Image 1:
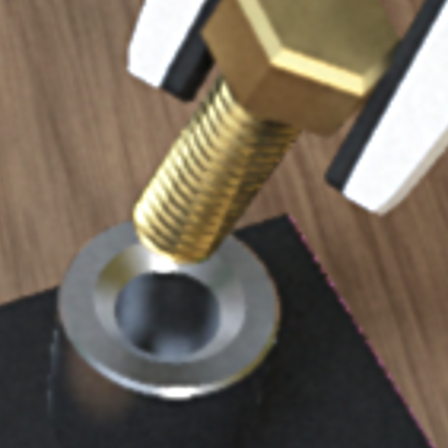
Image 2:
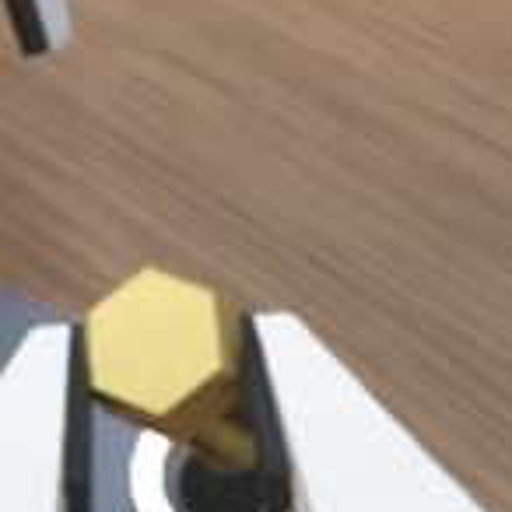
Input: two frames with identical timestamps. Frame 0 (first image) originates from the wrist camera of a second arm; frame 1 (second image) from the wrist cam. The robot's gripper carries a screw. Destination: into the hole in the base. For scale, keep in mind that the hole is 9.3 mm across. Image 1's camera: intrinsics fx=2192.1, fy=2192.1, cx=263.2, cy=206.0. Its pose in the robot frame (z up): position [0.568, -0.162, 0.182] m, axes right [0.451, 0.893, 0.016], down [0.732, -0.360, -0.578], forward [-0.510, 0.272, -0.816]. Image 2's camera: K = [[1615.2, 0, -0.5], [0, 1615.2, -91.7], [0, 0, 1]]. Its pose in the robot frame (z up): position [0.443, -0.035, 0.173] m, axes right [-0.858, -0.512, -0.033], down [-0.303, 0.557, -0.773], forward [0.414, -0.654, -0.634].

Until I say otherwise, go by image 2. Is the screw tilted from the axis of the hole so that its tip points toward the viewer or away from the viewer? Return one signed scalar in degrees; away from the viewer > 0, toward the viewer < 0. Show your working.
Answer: Tip at (230, 432)
20 mm back along its center line: (178, 370)
If it were straight, that would be at (230, 328)
The difference has a component of 38.4 px toward the viewer
At about 10.33 px/mm, that's 38.4 / 10.33 = 3.7 mm
Its tail end leans asin(3.7 / 20) = 11° that way, so its tip points away from the viewer
Answer: 11
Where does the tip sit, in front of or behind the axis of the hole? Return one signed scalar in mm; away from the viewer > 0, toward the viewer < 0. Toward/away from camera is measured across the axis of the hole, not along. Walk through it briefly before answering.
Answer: Image 2: tip at (230, 432), hole at (223, 477)
Image 1: tip at (174, 228), hole at (170, 300)
Let g be the gap along the axis, d the offset away from image 2's camera, and s the offset to the right in image 2
s ≈ 0.7 mm
In image 2 it looks 4.1 mm out along the axis: 0.42 g + 0.91 d = 4.1
In image 1 it looks 5.9 mm out along the axis: 0.6 g - 0.68 d + 0.42 s = 5.9
Solving: g = 9.5 mm, d = 0.1 mm
Answer: 0.1
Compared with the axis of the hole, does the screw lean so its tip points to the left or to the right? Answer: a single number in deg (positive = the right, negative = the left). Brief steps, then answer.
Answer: Tip at (230, 432)
20 mm back along its center line: (178, 370)
If it were straight, that would be at (230, 328)
The difference has a component of 52.2 px to the left
At about 11.46 px/mm, that's 52.2 / 11.46 = 4.6 mm
Its tail end leans asin(4.6 / 20) = 13° that way, so its tip points to the right
Answer: 13
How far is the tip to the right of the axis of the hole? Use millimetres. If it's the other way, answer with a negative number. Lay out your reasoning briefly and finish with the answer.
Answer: Tip at (230, 432), hole at (223, 477)
Gap along the axis ≈ 9.6 mm
Pushed straight in, it lands at (230, 476)
Its miss has a component of 6.9 px to the right
Scale that way ≈ 9.96 px/mm
Offset = 6.9 / 9.96 = 0.7 mm
Answer: 0.7
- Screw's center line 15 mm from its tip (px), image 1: (249, 119)
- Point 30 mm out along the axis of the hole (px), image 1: (210, 66)
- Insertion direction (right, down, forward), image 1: [-0.13, 0.62, 0.77]
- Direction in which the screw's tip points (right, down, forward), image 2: [0.34, 0.53, 0.78]
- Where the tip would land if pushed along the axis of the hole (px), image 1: (162, 296)
